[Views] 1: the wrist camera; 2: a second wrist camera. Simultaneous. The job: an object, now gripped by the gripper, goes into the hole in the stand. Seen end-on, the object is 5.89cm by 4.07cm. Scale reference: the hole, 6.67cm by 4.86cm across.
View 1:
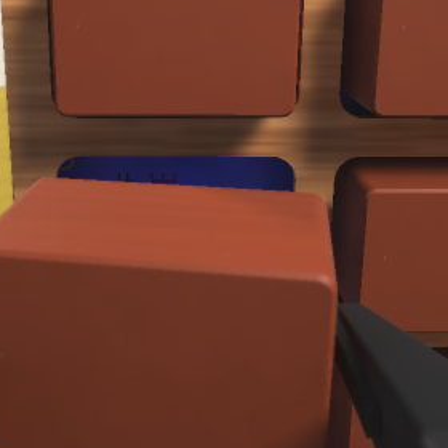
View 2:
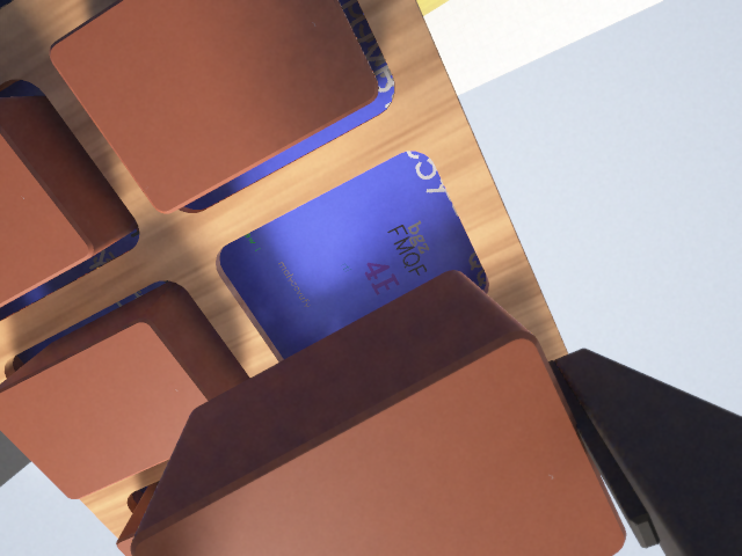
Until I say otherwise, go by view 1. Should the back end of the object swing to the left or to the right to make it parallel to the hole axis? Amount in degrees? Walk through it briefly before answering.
Leading end at (176, 275)
30 mm back along its center line: (144, 368)
If it were straight, that would be at (174, 362)
The difference has a component of 30.6 px to the left
At about 6.21 px/mm, that's 30.6 / 6.21 = 4.9 mm
Its back end leans asin(4.9 / 30) = 9° that way, so its leading end points to the right
Answer: 9 degrees right

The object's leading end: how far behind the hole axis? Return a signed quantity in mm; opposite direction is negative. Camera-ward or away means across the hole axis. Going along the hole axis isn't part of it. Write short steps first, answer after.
View 1: leading end at (176, 275), hole at (175, 238)
View 2: leading end at (371, 420), hole at (353, 276)
Let g be the gap along the axis, d the offset away from view 1's camera, and s the offset to the right in view 1
s ≈ 0.2 mm
In view 1 it looks 7.6 mm out along the axis: 0.4 g + 0.92 d = 7.6
In view 2 it looks 28.0 mm out along the axis: 0.37 g - 0.77 d + 0.52 s = 28.0
Solving: g = 48.6 mm, d = -12.9 mm
Answer: -12.9

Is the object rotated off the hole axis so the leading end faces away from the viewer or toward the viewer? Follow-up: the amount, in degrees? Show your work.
Leading end at (176, 275)
30 mm back along its center line: (144, 368)
If it were straight, that would be at (174, 362)
The difference has a component of 8.0 px away from the viewer
At about 5.48 px/mm, that's 8.0 / 5.48 = 1.5 mm
Its back end leans asin(1.5 / 30) = 3° that way, so its leading end points toward the viewer
Answer: 3 degrees toward
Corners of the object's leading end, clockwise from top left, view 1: (37, 179), (323, 195), (311, 370), (48, 344)
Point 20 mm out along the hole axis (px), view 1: (175, 270)
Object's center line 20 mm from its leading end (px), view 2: (384, 487)
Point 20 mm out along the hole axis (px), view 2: (349, 306)
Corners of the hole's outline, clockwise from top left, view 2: (205, 255), (423, 141), (496, 296), (296, 387)
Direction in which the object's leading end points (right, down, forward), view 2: [-0.13, -0.26, 0.96]
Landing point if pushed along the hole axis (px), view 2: (373, 313)
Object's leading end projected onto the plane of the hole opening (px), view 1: (177, 195)

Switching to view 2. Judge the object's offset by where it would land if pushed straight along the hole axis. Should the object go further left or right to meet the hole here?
left

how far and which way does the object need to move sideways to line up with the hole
6.4 mm left
